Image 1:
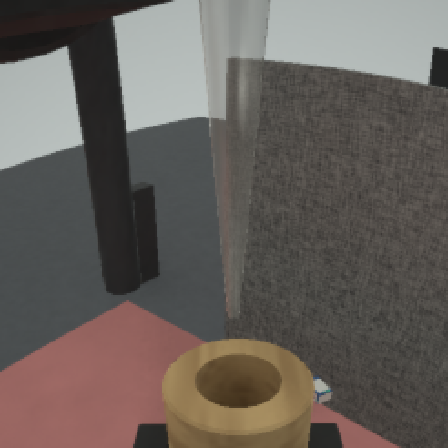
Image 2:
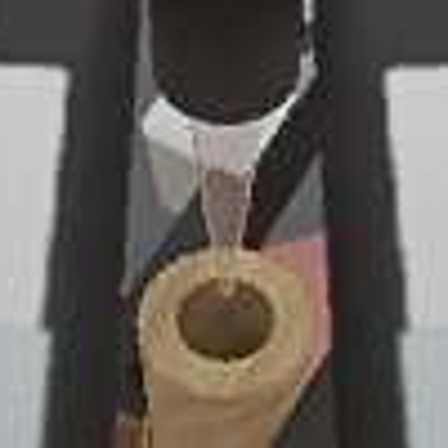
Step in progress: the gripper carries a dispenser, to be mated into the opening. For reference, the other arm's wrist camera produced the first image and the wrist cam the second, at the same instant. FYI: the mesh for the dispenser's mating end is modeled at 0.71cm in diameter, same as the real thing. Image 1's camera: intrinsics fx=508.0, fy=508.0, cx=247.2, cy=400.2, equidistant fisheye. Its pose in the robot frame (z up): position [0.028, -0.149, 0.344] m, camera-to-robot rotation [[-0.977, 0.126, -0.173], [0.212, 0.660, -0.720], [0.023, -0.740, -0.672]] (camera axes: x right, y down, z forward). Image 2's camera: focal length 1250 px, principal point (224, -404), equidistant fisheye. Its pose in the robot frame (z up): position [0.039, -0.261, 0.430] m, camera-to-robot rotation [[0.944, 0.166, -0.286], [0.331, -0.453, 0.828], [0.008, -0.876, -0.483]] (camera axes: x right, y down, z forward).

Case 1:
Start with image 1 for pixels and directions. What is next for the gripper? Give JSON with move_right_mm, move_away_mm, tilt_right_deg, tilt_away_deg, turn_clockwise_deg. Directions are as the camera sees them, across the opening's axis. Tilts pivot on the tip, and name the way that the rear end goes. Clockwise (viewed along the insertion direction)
{"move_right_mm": 0.6, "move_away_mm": -0.9, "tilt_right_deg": 0, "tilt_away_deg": 0, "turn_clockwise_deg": 0}

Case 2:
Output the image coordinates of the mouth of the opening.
(238, 379)

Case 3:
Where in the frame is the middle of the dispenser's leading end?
(233, 314)

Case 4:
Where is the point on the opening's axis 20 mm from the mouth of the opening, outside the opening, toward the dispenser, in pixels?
(238, 226)

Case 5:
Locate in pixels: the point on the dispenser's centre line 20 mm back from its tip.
(233, 142)

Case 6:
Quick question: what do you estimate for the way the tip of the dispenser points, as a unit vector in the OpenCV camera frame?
[-0.01, 0.76, 0.65]

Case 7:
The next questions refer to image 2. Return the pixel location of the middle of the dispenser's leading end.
(225, 291)

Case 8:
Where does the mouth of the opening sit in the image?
(225, 318)

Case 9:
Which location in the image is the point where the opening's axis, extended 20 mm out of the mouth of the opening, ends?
(225, 230)

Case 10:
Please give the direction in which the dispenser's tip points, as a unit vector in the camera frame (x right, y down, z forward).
[0.00, 0.86, 0.51]

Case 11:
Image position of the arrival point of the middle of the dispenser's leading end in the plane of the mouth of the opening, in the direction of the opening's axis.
(225, 327)

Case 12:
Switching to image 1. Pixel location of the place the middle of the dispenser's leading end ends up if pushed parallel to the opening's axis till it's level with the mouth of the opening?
(233, 374)
